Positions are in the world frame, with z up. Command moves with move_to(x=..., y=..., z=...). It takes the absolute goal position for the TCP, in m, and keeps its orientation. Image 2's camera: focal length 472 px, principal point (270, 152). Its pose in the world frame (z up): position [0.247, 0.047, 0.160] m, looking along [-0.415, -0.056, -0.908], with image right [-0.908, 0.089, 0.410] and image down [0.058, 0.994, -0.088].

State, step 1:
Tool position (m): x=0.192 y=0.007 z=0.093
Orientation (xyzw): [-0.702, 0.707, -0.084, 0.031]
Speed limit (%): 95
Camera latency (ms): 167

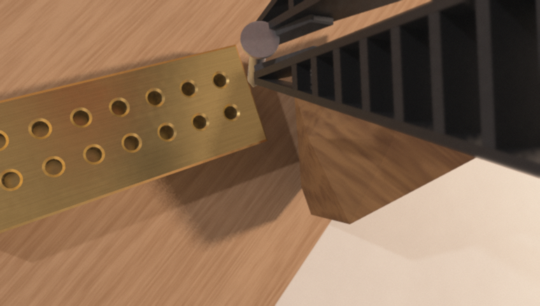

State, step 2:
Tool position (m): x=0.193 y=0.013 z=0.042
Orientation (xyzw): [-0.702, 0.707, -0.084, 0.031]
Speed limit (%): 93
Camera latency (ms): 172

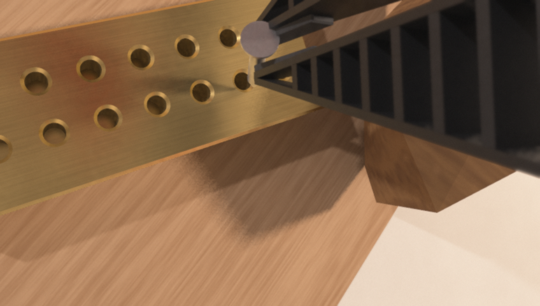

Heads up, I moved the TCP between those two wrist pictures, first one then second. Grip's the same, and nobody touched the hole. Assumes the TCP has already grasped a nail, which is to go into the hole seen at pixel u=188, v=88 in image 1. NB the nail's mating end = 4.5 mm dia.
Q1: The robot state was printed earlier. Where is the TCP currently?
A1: x=0.193 y=0.013 z=0.042

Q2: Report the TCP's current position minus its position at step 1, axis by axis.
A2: x=0.001 y=0.006 z=-0.051
